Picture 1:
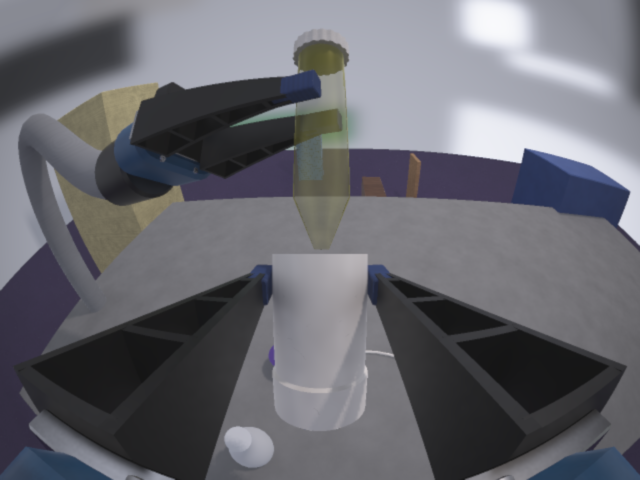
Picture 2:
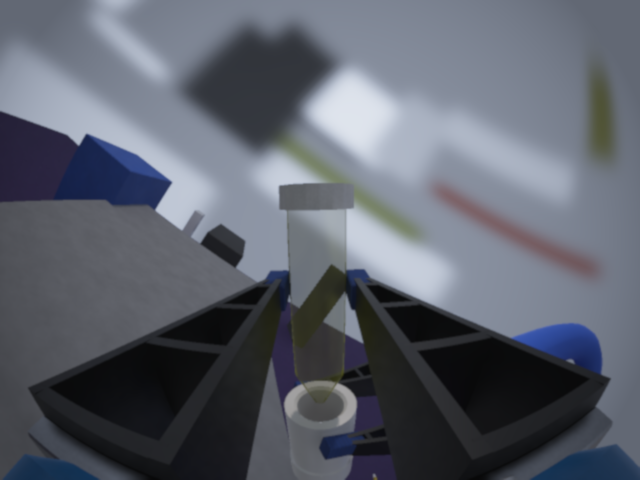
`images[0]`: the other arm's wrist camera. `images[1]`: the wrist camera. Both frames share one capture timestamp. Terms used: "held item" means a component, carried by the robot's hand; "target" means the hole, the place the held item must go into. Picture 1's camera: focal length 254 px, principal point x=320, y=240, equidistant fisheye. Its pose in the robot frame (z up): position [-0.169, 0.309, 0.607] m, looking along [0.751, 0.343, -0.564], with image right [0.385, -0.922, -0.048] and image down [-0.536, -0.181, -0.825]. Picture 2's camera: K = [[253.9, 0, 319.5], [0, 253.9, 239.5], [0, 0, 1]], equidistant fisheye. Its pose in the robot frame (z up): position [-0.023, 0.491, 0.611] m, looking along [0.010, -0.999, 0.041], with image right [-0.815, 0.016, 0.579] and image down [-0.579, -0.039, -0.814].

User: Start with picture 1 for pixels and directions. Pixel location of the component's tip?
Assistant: x=321, y=249
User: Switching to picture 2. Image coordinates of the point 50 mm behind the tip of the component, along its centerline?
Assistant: x=318, y=334
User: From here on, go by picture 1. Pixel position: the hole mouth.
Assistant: x=319, y=254
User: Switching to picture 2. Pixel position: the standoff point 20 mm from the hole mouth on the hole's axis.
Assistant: x=320, y=380
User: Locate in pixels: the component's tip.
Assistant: x=320, y=399
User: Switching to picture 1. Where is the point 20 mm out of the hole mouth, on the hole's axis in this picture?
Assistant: x=319, y=213
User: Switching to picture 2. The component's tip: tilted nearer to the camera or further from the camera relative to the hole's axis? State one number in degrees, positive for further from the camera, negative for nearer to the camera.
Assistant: 0
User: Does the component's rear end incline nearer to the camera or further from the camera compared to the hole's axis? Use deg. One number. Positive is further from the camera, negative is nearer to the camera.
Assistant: 0
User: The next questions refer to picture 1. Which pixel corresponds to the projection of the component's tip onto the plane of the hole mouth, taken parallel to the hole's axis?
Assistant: x=321, y=254
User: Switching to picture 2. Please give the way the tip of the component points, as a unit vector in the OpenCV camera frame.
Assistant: [0.01, 0.99, 0.16]
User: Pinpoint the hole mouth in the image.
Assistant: x=320, y=402
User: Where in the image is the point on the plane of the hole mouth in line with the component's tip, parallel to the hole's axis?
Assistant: x=320, y=402
